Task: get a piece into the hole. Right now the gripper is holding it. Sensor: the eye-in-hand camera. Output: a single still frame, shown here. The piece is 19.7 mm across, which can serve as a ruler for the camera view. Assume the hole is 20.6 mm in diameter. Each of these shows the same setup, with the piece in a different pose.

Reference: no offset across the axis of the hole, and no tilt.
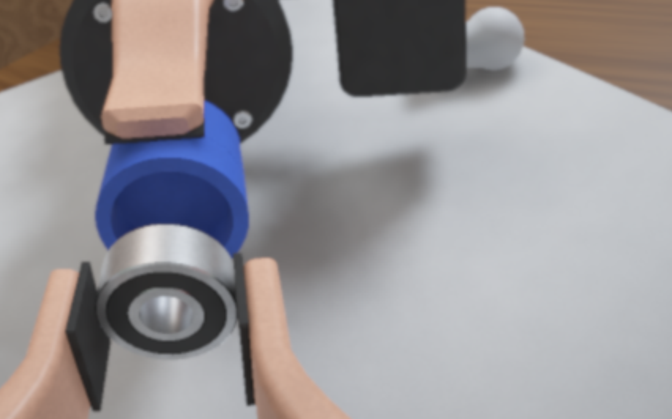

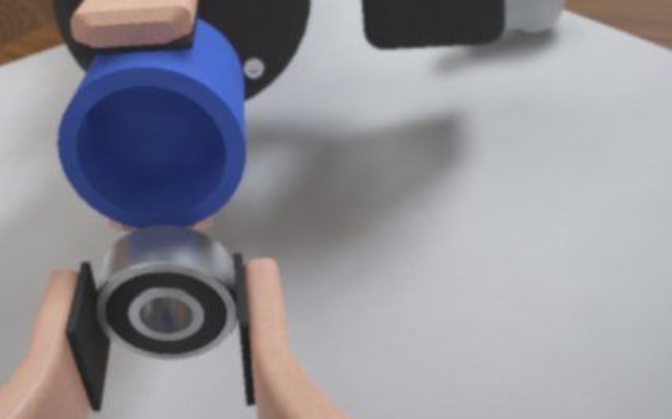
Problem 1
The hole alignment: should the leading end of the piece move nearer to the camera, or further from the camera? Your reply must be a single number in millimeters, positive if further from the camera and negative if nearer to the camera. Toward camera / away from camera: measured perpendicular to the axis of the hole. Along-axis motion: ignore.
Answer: -19.4
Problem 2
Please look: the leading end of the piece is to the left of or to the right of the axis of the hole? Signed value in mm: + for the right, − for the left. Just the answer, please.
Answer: +5.6

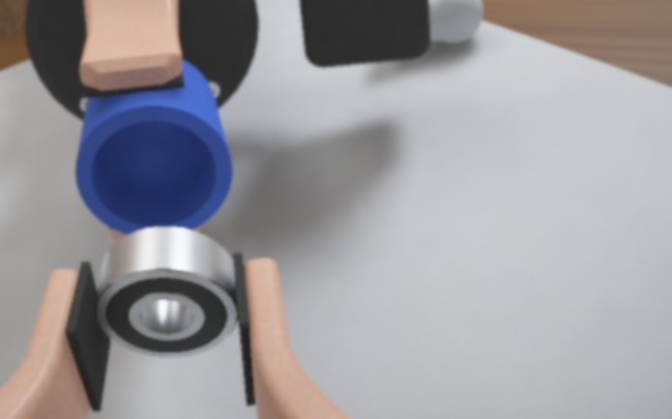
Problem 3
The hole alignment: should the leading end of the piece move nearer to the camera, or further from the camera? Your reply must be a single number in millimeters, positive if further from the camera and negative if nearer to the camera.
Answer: -7.9
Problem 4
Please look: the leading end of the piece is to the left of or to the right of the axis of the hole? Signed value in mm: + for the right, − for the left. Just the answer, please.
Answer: +1.2

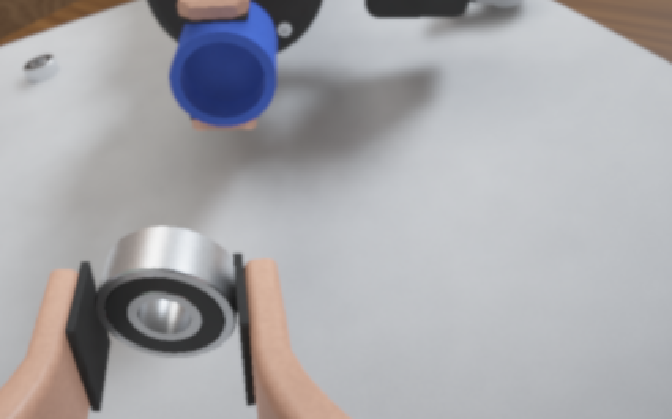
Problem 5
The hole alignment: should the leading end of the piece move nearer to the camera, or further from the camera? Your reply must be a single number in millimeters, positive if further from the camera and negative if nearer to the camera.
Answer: +1.3
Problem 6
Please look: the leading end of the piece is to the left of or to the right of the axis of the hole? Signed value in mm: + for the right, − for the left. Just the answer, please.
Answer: -2.5
